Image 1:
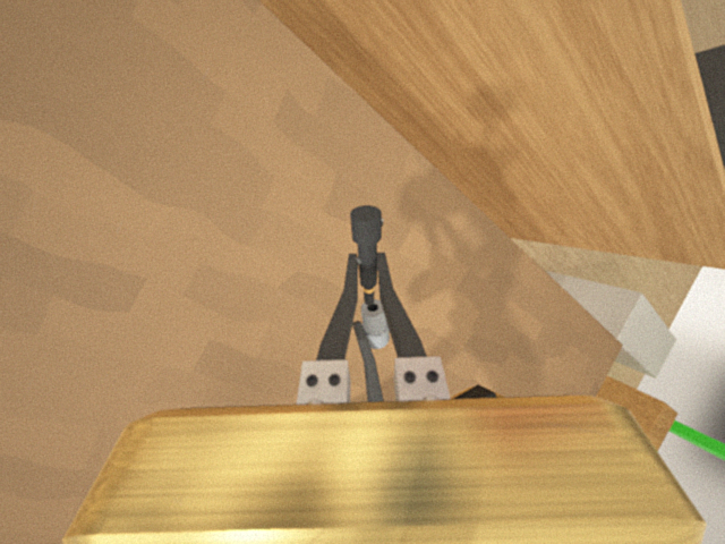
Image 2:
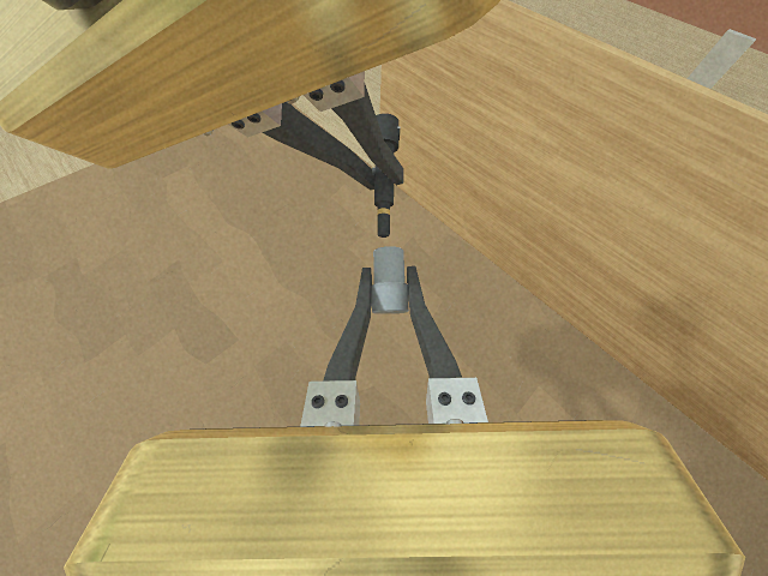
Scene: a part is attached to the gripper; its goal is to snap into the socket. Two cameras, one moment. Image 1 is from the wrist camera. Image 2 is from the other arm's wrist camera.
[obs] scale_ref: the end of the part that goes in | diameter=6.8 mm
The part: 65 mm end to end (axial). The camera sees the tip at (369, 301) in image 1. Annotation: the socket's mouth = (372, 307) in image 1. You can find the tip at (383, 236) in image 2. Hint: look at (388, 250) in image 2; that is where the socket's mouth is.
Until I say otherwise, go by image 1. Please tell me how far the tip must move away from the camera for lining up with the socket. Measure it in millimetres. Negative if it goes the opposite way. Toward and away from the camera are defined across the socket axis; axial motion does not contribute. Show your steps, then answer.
Image 1: tip at (369, 301), socket at (372, 307)
Image 2: tip at (383, 236), socket at (388, 250)
Let g be the gap along the axis, d the offset away from image 1's camera, and s the offset to the right in image 1
s ≈ -1.8 mm
In image 1 it looks 3.8 mm out along the axis: 0.69 g + 0.73 d = 3.8
In image 2 it looks 7.9 mm out along the axis: 0.96 g - 0.26 d + 0.1 s = 7.9
Solving: g = 7.8 mm, d = -2.2 mm
So: 2.2

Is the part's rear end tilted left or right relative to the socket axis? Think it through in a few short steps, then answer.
Tip at (369, 301)
50 mm back along its center line: (366, 237)
If it were straight, that would be at (361, 236)
The difference has a component of 5.5 px right
At about 1.89 px/mm, that's 5.5 / 1.89 = 2.9 mm
Its rear end leans asin(2.9 / 50) = 3° that way, so its tip points left
So: Right
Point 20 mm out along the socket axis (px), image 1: (370, 285)
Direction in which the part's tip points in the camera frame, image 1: [0.04, 0.75, 0.66]
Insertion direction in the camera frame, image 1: [0.10, 0.76, 0.64]
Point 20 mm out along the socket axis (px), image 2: (387, 215)
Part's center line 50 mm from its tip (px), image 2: (384, 147)
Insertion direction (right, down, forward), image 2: [0.03, 0.99, -0.16]
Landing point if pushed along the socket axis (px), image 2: (383, 250)
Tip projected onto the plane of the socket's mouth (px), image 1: (370, 310)

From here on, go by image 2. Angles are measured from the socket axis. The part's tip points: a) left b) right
a

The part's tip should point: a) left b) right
b

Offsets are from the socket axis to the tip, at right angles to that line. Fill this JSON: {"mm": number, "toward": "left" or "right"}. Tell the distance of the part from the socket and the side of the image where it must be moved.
{"mm": 2.5, "toward": "right"}

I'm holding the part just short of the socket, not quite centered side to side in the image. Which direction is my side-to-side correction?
Rightward.
